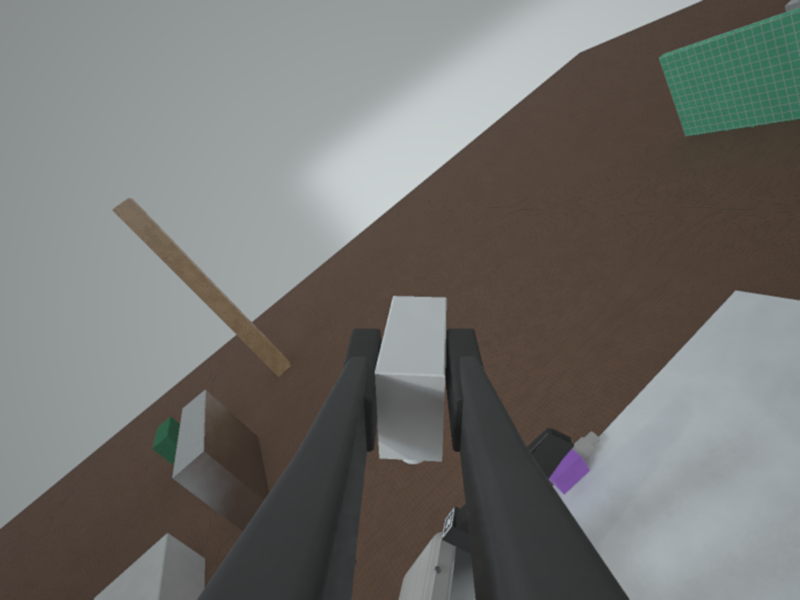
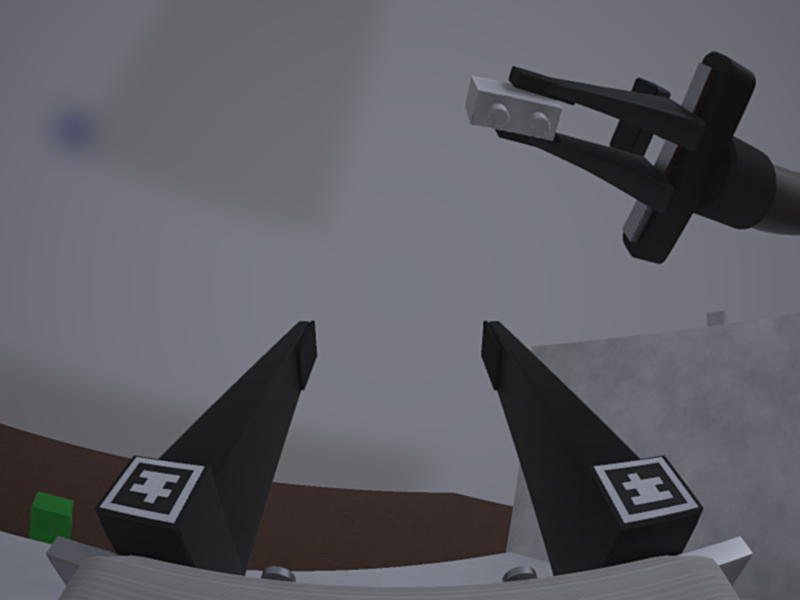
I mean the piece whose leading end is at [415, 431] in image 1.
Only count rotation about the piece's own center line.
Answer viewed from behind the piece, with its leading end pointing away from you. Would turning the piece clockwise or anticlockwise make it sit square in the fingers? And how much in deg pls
4° anticlockwise

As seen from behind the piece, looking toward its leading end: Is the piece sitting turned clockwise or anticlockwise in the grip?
clockwise

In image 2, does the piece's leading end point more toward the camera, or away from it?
toward

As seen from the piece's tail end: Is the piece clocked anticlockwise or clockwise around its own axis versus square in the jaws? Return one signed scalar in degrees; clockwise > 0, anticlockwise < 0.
4
